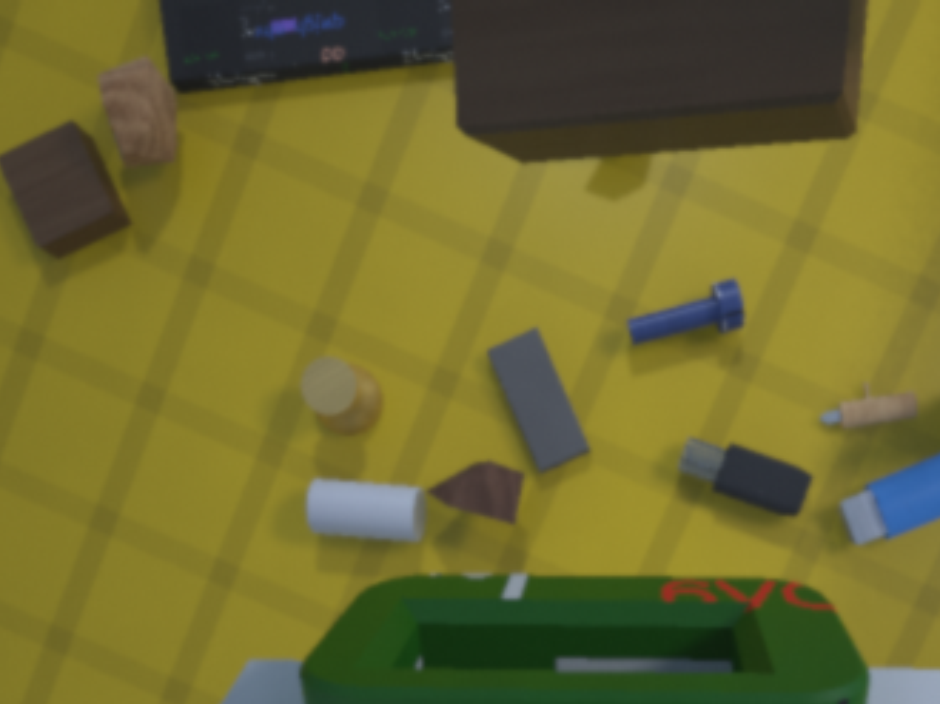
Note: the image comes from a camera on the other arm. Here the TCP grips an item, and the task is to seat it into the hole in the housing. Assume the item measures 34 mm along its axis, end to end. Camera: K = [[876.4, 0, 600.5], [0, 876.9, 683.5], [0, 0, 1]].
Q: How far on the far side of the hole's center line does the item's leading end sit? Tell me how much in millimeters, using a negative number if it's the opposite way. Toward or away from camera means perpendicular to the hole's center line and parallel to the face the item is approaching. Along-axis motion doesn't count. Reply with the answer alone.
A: +10
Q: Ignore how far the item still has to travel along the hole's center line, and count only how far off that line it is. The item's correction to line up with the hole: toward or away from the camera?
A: Toward
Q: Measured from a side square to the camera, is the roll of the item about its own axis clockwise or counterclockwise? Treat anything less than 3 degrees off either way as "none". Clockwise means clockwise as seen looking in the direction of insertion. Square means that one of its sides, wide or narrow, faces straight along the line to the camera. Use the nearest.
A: clockwise
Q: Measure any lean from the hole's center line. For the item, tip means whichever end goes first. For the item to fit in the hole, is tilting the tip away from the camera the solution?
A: Yes
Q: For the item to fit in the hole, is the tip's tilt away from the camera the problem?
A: No
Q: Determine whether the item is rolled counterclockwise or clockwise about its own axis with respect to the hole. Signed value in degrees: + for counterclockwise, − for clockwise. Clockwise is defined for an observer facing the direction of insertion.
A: -18
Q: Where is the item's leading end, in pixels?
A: (657, 137)
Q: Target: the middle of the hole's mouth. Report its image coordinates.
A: (569, 631)
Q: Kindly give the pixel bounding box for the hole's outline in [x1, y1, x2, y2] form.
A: [381, 604, 748, 663]
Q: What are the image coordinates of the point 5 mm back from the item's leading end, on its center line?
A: (659, 67)
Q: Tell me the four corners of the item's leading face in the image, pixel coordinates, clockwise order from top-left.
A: (466, 136), (835, 103), (848, 138), (522, 163)
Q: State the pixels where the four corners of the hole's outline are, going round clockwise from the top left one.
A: (415, 604), (733, 608), (748, 663), (381, 658)
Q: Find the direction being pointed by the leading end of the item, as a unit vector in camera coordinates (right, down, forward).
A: [0.00, 0.94, 0.34]
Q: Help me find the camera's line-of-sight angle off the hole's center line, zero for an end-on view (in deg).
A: 67 degrees
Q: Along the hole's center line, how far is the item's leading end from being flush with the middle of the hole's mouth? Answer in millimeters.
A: 41 mm
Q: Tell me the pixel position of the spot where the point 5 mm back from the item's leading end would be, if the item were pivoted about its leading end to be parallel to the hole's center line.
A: (659, 65)
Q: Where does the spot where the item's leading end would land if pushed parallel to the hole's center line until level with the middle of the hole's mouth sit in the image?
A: (647, 594)
